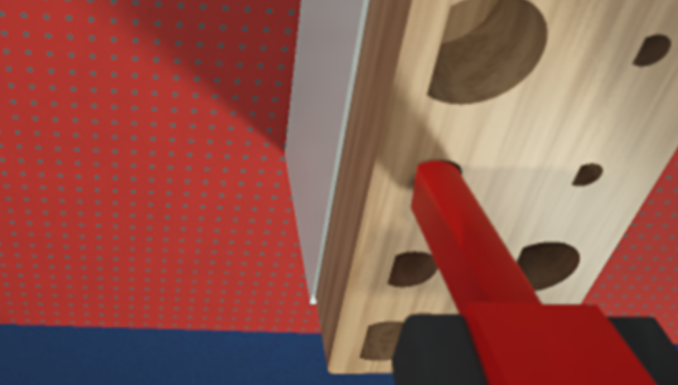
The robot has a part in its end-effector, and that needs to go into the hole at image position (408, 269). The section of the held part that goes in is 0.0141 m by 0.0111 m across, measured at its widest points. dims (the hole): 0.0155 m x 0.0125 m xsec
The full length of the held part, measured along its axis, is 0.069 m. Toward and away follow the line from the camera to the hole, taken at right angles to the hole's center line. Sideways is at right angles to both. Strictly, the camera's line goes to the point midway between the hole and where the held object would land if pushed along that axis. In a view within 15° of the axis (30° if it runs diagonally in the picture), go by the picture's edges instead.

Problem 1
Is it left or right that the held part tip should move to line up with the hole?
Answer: left
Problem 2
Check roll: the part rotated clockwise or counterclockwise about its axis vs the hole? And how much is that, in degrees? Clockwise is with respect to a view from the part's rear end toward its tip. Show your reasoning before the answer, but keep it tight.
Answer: Across its tip, its midline runs from (409, 184) to (451, 185)
Matched to the hole, that would run from (409, 184) to (451, 185)
So it's rolled about 0°
Answer: 0°
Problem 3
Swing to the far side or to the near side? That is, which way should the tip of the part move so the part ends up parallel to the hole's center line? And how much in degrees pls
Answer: 12° to the near side
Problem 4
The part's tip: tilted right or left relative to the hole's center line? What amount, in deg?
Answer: 3° left
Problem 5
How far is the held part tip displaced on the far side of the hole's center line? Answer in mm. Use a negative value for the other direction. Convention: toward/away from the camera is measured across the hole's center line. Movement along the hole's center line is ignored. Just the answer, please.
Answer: -31.1
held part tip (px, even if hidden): (430, 185)
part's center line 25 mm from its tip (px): (468, 255)
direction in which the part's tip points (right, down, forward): [0.02, -0.44, 0.90]
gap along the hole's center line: 1.5 mm
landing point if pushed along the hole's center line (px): (428, 180)
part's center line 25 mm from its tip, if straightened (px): (467, 275)
